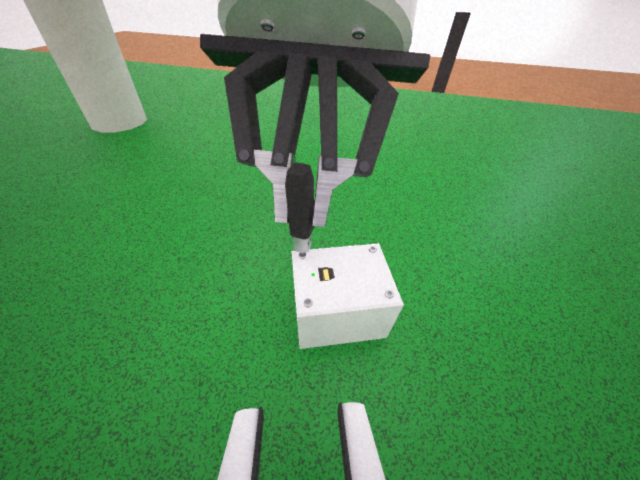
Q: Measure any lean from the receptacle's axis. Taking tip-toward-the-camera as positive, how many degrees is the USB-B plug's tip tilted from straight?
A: 1.8 degrees

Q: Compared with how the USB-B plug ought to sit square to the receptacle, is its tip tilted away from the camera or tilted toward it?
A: Toward it

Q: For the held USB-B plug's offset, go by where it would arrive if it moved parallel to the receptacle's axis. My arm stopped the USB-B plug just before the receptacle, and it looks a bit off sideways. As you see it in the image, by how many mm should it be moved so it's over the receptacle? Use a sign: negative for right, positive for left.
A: -12.3 mm

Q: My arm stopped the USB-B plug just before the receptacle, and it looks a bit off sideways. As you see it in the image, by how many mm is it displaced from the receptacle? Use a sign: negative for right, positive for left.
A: +12.3 mm

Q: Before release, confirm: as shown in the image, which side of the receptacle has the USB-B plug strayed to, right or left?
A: Left

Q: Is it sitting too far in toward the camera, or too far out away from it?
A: Too far out away from it

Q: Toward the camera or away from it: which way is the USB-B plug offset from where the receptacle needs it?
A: Away

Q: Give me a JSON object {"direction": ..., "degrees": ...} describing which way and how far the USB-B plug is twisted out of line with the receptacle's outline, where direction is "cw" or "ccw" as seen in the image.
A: {"direction": "cw", "degrees": 25.9}
